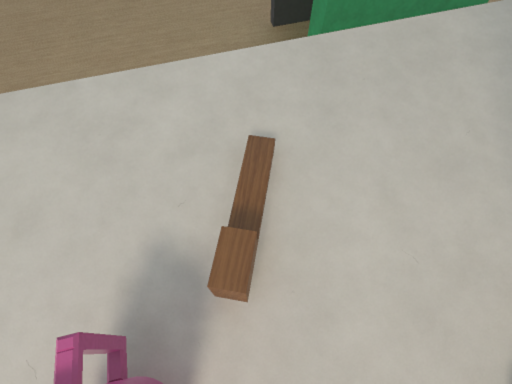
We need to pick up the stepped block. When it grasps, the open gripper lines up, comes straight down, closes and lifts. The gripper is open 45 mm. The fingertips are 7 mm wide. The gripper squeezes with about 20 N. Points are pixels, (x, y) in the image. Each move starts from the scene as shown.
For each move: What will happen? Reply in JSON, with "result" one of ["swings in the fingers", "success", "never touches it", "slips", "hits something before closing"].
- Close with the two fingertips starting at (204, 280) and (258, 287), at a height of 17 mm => {"result": "success"}
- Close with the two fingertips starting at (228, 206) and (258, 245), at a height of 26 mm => {"result": "hits something before closing"}
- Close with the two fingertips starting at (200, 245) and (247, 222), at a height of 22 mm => {"result": "slips"}
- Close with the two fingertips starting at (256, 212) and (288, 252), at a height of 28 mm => {"result": "never touches it"}
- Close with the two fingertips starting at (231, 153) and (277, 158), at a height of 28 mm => {"result": "never touches it"}
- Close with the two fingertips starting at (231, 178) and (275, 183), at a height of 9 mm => {"result": "success"}
